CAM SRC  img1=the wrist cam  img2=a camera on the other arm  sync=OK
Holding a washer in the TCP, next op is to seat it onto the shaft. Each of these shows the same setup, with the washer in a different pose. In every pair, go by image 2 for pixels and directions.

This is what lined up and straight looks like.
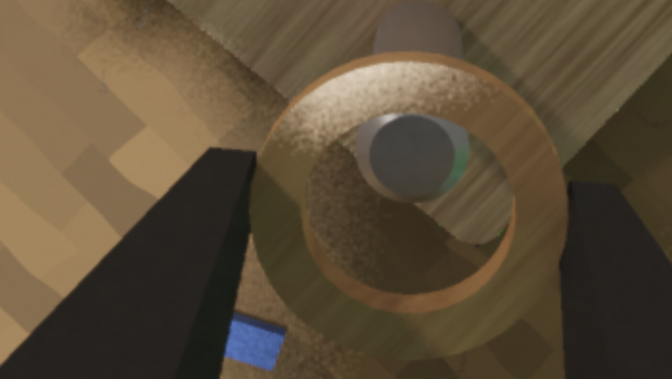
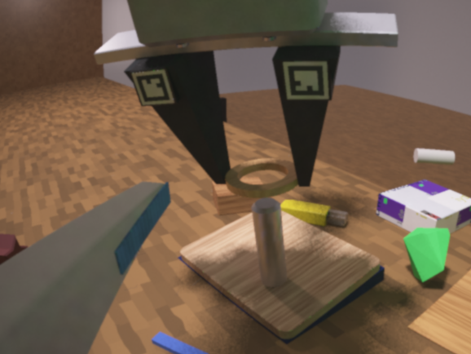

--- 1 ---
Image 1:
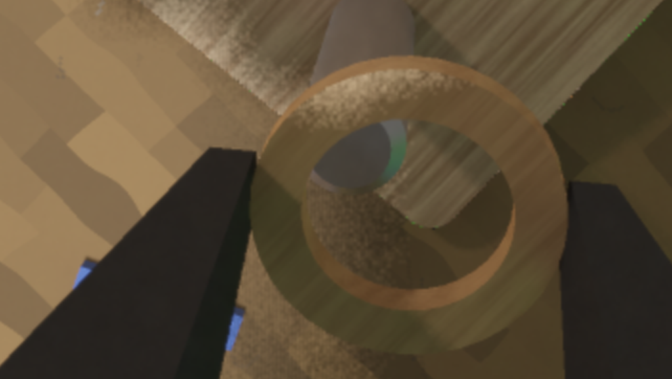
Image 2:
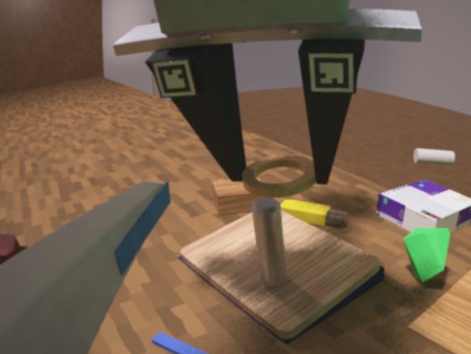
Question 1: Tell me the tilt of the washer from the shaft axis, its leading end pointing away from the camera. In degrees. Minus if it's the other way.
3
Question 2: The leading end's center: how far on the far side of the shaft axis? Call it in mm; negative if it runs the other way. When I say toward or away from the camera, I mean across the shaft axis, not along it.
-1.5
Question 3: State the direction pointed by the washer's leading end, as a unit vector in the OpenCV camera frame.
[0.04, 0.82, 0.57]
